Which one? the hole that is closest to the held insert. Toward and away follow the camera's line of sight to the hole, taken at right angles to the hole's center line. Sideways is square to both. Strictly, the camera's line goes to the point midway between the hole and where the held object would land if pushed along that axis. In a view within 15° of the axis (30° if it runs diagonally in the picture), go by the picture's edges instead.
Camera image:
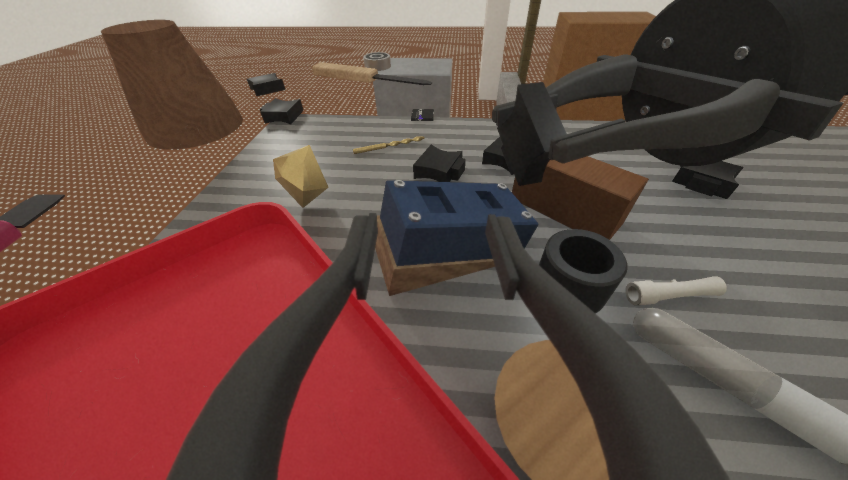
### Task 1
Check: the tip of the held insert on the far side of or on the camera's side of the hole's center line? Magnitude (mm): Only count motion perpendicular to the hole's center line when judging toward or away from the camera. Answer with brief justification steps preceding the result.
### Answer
Tip at [514, 160], hole at [489, 199]
Gap along the axis ≈ 23.2 mm
Pushed straight in, it lands at [497, 198]
Its miss has a component of 3.7 px away from the camera
Scale that way ≈ 0.88 px/mm
Offset = 3.7 / 0.88 = 4.2 mm
Final answer: Far side, 4.2 mm
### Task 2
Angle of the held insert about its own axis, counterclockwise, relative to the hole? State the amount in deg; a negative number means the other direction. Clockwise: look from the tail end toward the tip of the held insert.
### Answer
1
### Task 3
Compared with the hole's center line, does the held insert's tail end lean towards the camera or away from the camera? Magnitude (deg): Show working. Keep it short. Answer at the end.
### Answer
If it were straight, the held insert would be seen about 69° from end-on
It's seen about 40° from end-on
Its tail end leans 69 - 40 = 29° towards the camera, so its tip points away from the camera
Final answer: Towards, 29 degrees
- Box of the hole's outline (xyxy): [474, 191, 503, 208]
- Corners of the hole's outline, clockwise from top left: [474, 191], [490, 191], [503, 208], [487, 208]
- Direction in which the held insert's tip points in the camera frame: [-0.12, 0.33, 0.94]
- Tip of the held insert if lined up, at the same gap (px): [505, 160]
